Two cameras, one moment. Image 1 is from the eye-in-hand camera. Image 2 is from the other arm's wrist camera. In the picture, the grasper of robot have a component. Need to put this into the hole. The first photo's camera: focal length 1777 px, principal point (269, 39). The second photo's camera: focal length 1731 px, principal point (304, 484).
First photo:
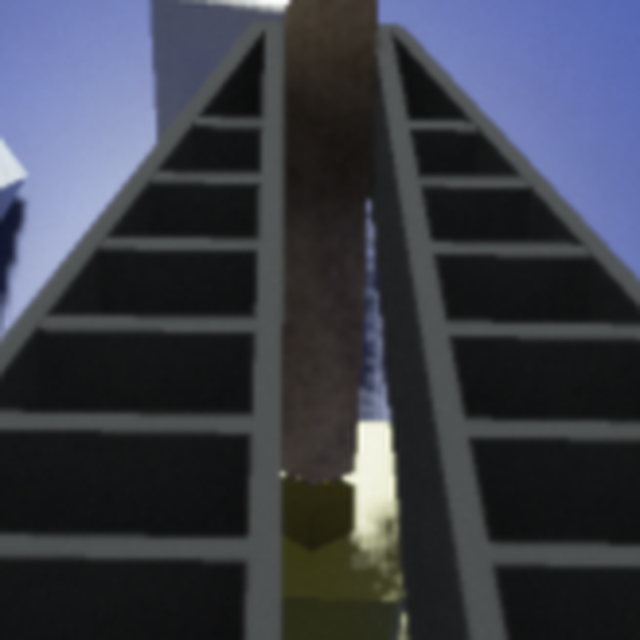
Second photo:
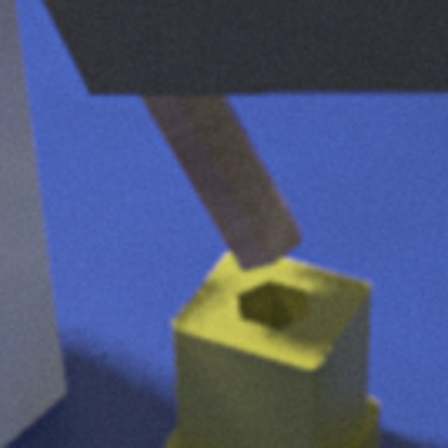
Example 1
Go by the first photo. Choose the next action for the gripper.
Swing the component's tail end 30.5° toward the viewer, pivoting on its lower end. Then guide it straight in.
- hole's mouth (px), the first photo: (312, 505)
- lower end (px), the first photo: (313, 462)
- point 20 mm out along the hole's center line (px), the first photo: (318, 404)
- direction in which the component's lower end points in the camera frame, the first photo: [-0.03, 0.97, 0.25]
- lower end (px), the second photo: (272, 251)
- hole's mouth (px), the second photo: (273, 304)
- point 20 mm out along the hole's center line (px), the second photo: (271, 183)
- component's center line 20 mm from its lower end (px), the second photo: (199, 123)
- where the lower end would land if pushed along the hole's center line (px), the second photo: (273, 305)
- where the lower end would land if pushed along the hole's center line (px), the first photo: (311, 506)
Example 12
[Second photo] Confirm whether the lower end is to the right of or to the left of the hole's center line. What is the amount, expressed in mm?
0 mm
